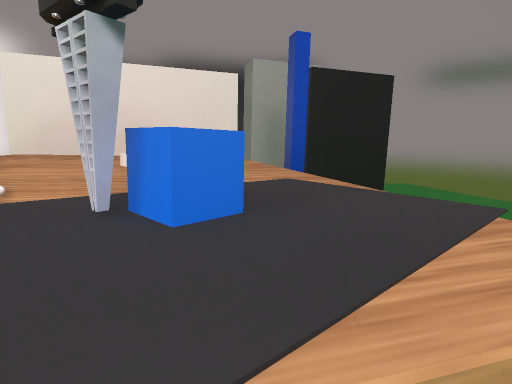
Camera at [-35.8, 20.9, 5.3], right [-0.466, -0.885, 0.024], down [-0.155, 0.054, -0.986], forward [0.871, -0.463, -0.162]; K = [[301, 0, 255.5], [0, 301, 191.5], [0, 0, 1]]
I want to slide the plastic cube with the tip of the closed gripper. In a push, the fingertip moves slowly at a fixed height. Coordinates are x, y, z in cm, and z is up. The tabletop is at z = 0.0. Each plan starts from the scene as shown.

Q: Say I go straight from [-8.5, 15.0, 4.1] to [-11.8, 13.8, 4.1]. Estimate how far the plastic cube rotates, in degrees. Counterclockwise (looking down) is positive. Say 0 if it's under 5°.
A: -16

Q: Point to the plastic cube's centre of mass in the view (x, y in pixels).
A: [185, 171]

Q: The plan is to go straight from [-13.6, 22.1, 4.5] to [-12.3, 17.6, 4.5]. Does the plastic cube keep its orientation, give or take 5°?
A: No

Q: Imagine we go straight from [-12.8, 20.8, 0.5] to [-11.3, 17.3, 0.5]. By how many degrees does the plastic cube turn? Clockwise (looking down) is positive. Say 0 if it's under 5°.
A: 20

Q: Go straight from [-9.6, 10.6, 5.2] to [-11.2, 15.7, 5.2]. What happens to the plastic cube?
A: It slides, and turns counterclockwise by about 30° (seen from above).

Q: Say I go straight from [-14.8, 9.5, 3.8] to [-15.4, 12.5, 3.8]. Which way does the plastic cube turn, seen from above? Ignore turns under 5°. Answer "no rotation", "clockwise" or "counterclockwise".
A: clockwise

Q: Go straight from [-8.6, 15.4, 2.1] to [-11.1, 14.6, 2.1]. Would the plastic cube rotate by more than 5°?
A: Yes
